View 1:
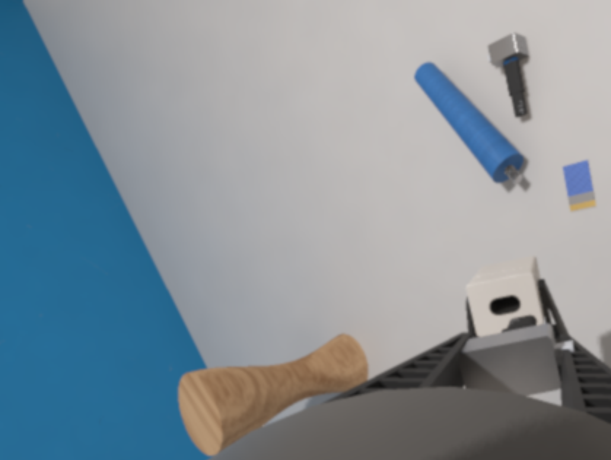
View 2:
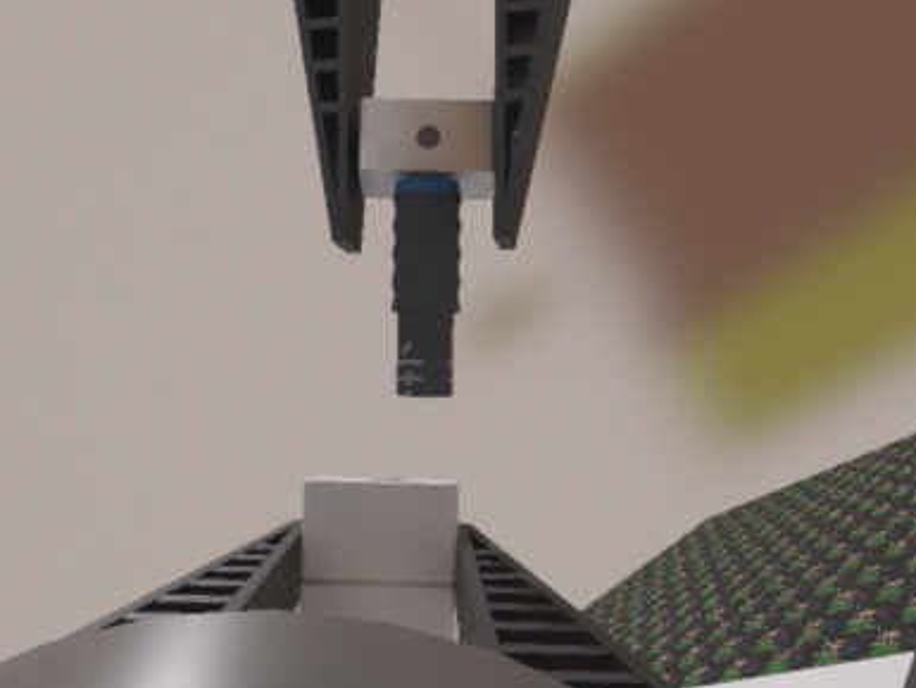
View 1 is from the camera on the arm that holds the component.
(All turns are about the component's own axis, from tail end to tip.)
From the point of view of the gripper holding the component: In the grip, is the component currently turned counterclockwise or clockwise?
Counterclockwise

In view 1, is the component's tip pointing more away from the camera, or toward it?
Away

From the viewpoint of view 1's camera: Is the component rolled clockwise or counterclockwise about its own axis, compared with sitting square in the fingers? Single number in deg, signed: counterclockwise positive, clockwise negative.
14

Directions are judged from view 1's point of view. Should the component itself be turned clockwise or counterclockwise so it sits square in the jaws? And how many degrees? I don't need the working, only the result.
14 degrees clockwise
